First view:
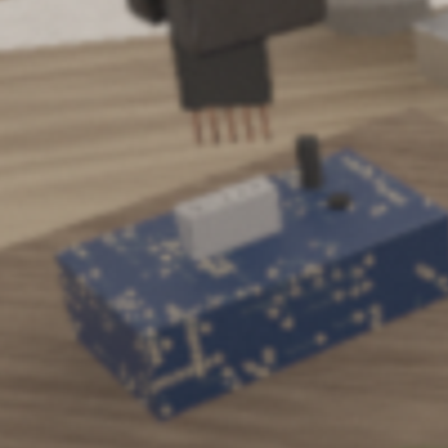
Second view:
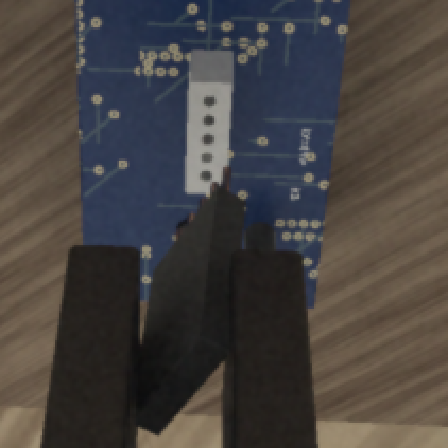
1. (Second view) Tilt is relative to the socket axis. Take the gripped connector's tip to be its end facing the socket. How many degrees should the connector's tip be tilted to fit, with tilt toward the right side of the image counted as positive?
-3°
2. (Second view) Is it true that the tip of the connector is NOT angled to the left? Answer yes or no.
yes
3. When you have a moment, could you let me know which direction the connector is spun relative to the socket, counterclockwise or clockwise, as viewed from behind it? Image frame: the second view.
Clockwise
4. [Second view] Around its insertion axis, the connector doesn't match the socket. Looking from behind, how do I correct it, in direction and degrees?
Counter-clockwise by 29°
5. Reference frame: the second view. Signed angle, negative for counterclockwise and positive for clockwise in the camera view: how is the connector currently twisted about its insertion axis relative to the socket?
29°
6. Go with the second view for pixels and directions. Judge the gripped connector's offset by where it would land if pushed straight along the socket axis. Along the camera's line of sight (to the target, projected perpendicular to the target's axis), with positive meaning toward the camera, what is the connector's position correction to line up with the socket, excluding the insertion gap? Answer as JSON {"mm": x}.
{"mm": 2.7}
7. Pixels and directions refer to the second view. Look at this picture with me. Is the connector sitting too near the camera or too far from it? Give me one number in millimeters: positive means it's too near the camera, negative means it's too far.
-2.7 mm
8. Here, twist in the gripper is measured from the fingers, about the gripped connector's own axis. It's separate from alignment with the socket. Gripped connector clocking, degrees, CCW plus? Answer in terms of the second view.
-29°
